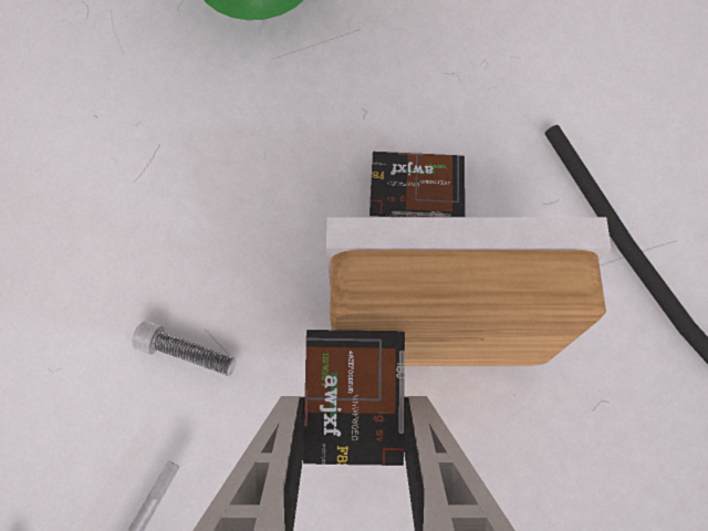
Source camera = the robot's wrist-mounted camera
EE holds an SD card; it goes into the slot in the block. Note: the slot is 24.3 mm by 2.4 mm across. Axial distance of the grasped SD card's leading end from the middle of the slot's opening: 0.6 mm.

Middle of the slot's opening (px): (434, 340)
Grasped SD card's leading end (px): (355, 330)
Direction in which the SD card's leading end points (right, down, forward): [0.02, -0.99, 0.11]
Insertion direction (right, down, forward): [0.00, -0.93, 0.36]
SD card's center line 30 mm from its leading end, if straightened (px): (355, 457)
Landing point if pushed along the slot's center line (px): (355, 328)
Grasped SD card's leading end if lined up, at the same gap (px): (434, 342)

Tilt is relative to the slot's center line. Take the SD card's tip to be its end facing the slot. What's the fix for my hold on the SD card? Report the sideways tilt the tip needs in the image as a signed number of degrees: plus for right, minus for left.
-2°

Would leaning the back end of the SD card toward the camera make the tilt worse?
No

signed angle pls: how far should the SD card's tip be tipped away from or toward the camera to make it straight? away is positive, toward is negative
+15°

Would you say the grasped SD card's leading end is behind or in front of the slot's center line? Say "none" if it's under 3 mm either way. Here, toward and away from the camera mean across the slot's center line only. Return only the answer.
In front

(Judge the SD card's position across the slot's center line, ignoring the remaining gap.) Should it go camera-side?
No.
